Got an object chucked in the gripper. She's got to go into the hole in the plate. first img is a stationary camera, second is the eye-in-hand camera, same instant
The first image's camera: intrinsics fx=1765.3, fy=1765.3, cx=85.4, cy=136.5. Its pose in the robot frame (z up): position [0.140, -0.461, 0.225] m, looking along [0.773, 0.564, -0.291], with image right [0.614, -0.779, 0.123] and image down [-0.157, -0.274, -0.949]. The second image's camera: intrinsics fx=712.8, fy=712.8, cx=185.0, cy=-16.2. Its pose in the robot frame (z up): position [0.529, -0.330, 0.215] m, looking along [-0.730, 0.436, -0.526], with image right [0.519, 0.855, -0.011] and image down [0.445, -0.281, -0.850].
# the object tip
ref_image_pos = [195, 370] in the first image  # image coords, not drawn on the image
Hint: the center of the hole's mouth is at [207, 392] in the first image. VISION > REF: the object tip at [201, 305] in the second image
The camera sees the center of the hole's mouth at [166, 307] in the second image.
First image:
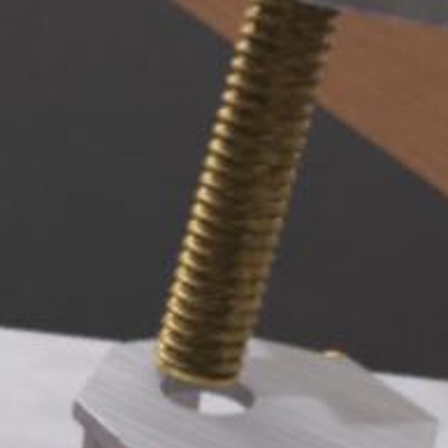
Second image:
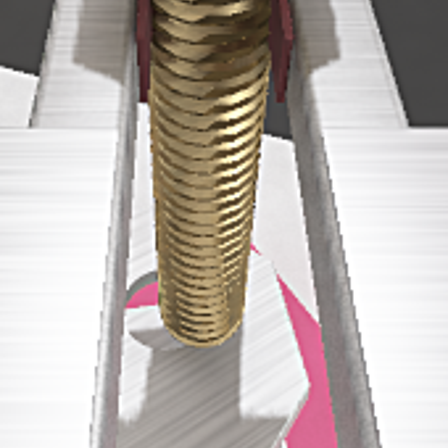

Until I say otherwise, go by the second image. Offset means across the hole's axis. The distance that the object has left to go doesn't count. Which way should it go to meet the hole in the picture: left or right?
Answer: Left
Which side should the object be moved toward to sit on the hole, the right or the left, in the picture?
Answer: left
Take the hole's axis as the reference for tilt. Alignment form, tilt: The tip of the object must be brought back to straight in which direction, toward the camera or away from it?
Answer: The tip must be brought back 7° toward the camera.
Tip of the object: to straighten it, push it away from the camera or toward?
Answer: Toward
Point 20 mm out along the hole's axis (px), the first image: [221, 306]
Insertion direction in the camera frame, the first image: [-0.12, 0.95, 0.29]
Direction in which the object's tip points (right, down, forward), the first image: [-0.24, 0.94, 0.23]
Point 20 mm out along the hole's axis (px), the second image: [163, 250]
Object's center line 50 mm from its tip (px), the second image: [205, 171]
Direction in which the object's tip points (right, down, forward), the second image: [0.00, 0.78, 0.63]
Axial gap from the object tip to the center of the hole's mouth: 1 mm
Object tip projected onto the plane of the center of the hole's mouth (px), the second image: [201, 309]
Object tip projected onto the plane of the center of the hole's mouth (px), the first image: [194, 375]
